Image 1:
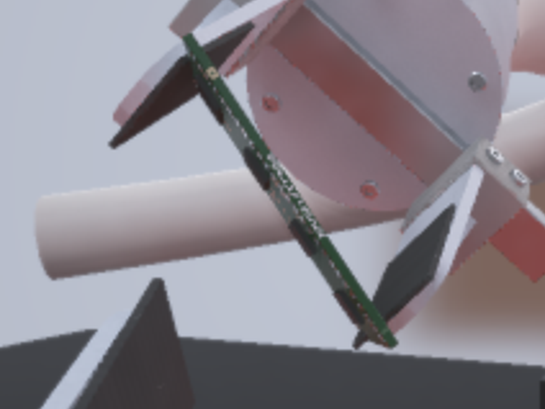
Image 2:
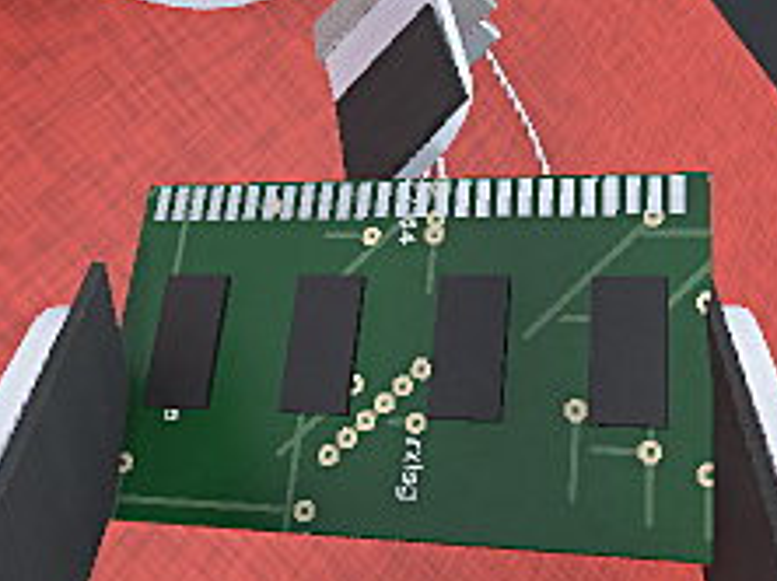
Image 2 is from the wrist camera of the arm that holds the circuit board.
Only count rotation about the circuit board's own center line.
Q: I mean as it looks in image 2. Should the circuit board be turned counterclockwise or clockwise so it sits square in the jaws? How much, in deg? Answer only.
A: 16° clockwise
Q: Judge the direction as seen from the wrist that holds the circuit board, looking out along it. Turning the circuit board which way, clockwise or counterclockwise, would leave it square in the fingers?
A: Clockwise
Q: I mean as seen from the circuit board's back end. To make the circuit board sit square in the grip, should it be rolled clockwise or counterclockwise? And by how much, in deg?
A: 16° clockwise
